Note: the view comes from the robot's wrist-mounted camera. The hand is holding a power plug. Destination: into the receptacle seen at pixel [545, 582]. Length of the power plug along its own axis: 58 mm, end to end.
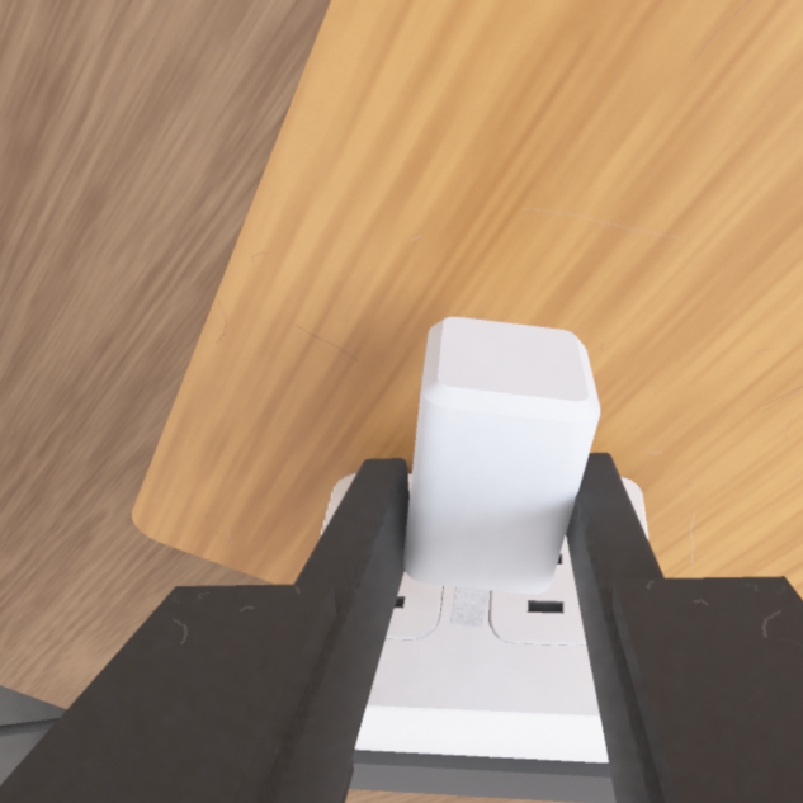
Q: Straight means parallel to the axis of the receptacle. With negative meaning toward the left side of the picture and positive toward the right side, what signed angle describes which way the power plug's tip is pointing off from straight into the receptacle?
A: -10.9°

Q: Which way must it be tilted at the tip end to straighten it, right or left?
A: right

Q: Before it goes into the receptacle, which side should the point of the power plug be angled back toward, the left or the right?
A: It should be angled back toward the right.

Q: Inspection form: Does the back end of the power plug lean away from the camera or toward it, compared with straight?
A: The back end leans 7.8° away from the camera.

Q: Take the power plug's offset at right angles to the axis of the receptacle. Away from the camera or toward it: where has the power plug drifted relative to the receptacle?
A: Toward it

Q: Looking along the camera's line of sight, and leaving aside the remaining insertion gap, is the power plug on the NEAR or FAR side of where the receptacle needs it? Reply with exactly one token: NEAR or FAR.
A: NEAR

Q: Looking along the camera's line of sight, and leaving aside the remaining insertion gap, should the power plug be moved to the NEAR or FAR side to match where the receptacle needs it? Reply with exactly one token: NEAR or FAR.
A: FAR

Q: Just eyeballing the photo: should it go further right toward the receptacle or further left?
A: It should go further right.

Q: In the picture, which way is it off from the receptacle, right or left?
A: left

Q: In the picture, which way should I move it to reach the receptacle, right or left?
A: right

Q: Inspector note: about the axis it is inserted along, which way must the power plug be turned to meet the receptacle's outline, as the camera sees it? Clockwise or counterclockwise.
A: clockwise

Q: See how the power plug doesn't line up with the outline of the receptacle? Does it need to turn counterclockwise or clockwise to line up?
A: clockwise
